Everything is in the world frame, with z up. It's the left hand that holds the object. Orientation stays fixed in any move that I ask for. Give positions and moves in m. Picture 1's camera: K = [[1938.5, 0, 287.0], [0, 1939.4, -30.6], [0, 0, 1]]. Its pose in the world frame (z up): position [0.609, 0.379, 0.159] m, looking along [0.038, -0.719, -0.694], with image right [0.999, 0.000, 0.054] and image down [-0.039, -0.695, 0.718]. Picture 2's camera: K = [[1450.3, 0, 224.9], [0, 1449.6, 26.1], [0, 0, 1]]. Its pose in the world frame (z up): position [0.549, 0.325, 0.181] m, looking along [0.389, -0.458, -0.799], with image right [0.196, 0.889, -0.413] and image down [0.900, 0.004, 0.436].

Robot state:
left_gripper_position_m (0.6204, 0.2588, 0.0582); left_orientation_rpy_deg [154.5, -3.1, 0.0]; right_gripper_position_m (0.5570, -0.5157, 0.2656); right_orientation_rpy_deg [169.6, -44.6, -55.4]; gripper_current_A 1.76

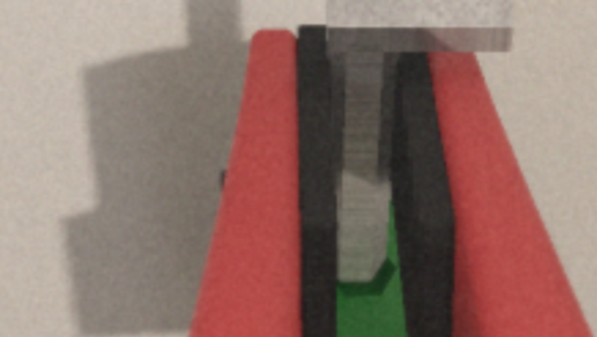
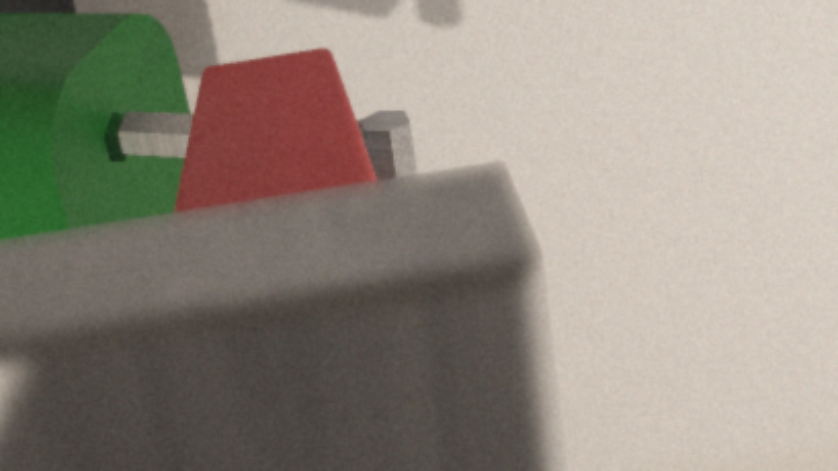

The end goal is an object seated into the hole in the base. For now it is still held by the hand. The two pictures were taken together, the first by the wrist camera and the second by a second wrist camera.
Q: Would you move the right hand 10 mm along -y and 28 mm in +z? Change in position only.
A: (0.0000, -0.0100, 0.0280)
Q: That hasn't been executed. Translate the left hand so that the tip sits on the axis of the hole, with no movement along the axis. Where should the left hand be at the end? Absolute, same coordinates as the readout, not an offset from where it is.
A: (0.6210, 0.2588, 0.0583)
